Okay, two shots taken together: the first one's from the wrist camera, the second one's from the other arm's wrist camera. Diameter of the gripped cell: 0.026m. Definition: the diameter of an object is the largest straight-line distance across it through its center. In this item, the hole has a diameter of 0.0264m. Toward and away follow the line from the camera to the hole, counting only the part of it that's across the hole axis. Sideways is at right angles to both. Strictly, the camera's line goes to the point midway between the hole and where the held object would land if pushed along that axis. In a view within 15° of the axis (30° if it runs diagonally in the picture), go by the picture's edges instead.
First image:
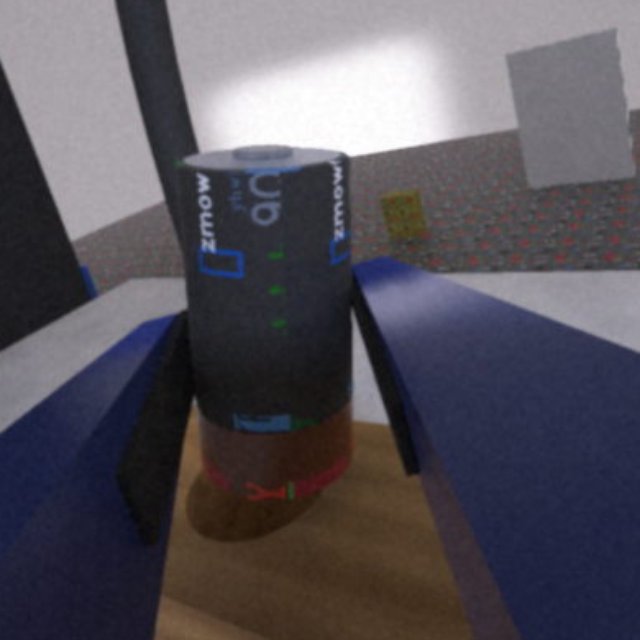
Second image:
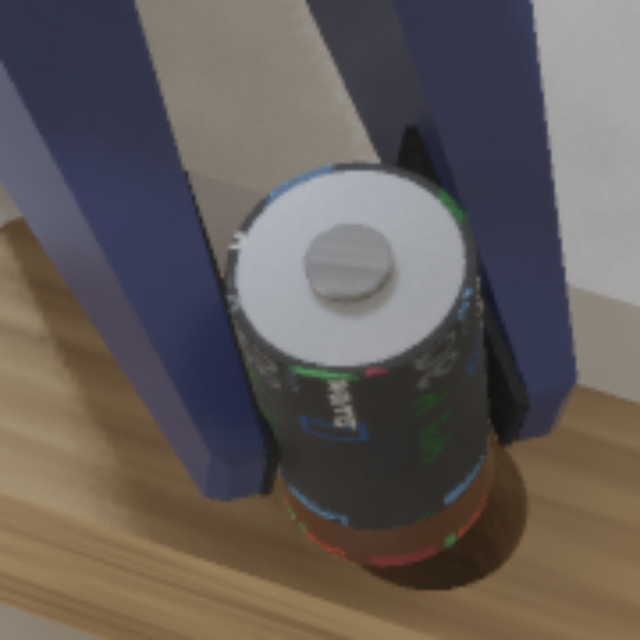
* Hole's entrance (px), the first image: (258, 479)
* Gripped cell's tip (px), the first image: (278, 446)
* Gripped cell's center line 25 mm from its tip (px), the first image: (271, 311)
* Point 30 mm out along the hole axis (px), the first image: (206, 328)
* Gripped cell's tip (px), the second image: (386, 471)
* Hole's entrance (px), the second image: (423, 497)
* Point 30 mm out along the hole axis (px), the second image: (466, 375)
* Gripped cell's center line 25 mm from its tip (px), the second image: (369, 378)
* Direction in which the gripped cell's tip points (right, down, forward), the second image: [0.24, 0.41, 0.88]
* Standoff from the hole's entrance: 6.3 mm
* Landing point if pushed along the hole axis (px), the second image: (378, 495)
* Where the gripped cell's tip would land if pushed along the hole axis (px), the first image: (287, 477)

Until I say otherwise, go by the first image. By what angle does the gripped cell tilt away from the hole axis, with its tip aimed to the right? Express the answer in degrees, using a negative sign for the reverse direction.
-13

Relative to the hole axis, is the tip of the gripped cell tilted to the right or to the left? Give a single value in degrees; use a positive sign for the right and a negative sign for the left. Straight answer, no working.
-13

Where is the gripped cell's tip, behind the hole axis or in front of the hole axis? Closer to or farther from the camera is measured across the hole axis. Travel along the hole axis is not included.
In front

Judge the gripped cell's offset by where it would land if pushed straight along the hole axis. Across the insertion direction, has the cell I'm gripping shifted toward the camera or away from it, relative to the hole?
It has shifted toward the camera.
